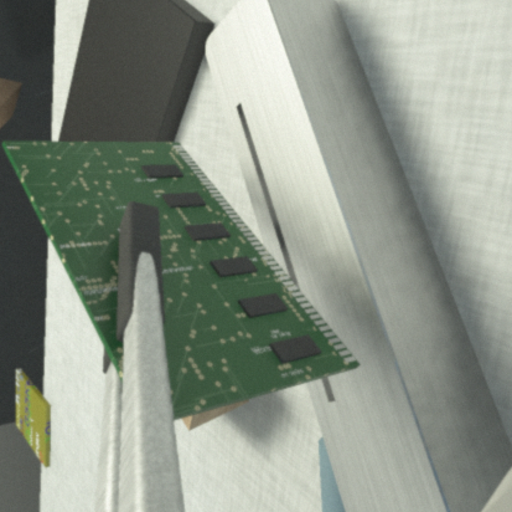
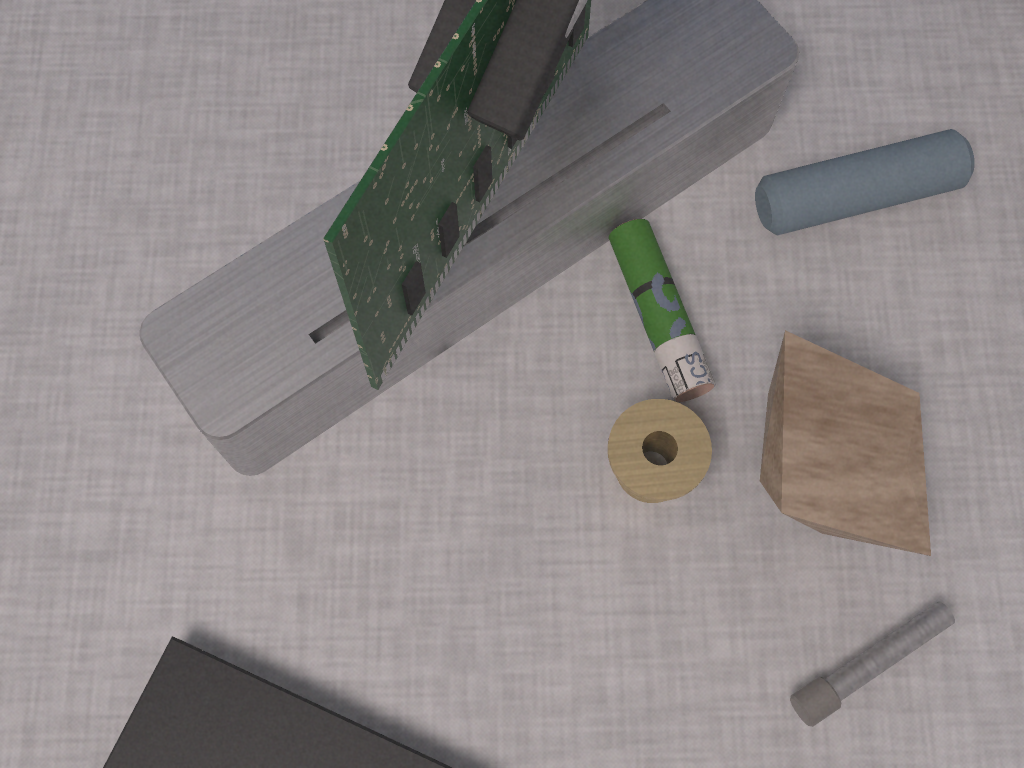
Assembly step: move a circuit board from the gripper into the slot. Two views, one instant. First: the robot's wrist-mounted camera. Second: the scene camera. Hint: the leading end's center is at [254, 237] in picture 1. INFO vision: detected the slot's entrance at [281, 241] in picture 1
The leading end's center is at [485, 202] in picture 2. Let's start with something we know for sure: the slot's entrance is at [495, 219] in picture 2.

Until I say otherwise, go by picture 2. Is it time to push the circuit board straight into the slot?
No. Tilt the circuit board's rear end 3° to the near side, pivoting on its leading end. Turn it 27° clockwise, as seen from its rear end. Move the circuit board 1.9 mm right and 0.9 mm to the far side. Then guide it straight in.
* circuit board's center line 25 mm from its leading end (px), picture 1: [186, 244]
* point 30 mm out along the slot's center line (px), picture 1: [200, 249]
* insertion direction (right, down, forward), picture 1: [0.87, -0.06, 0.48]
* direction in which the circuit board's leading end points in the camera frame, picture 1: [0.85, -0.07, 0.52]
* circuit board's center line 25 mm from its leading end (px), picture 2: [482, 137]
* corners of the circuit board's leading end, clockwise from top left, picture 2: [576, 42], [583, 45], [384, 380], [377, 377]
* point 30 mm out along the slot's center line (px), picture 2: [493, 151]
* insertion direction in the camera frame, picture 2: [0.00, 0.31, 0.95]
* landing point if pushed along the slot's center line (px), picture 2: [486, 223]
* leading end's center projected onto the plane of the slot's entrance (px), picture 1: [280, 235]
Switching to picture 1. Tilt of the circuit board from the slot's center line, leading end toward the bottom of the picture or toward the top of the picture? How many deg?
0°
